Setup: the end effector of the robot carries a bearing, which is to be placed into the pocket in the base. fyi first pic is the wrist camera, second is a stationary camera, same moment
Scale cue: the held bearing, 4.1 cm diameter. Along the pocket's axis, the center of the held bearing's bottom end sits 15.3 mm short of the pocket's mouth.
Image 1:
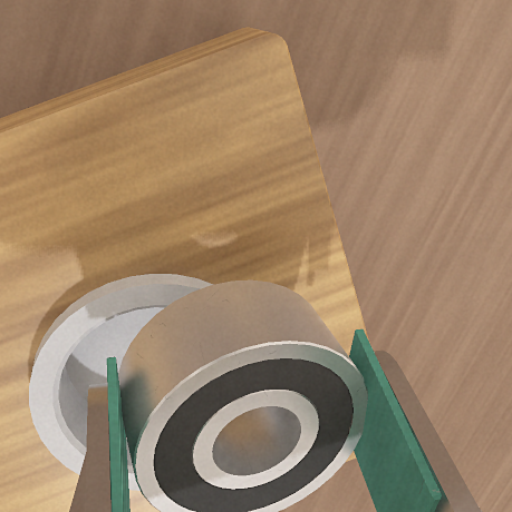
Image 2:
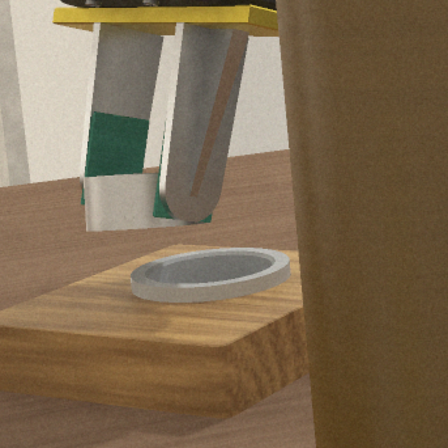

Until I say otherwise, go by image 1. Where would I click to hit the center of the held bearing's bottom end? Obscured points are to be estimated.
[225, 372]
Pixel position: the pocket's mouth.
[156, 394]
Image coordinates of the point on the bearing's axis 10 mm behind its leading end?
[242, 409]
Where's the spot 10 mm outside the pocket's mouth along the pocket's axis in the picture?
[160, 424]
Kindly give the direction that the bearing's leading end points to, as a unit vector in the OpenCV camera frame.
[-0.29, -0.48, 0.83]
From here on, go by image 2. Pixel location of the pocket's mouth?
[210, 266]
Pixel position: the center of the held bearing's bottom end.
[148, 226]
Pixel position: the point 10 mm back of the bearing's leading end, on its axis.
[147, 196]
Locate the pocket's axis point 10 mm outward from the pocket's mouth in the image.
[207, 237]
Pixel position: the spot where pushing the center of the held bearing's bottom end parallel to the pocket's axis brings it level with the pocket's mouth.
[153, 271]
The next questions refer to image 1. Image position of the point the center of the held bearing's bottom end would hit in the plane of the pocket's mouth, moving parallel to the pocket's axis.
[213, 331]
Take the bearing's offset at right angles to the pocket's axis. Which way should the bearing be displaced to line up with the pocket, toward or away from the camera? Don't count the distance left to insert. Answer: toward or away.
away
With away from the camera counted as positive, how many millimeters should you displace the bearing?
13 mm
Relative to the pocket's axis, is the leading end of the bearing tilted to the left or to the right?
Left
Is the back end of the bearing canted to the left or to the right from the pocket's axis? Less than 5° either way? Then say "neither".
Right
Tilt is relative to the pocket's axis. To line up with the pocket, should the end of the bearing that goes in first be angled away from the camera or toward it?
away
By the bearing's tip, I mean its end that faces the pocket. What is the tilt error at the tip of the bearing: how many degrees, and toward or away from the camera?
9° toward the camera
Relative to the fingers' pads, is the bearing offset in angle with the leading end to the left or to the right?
Left
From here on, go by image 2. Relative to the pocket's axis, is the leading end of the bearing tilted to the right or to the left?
Left
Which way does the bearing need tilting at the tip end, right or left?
Right
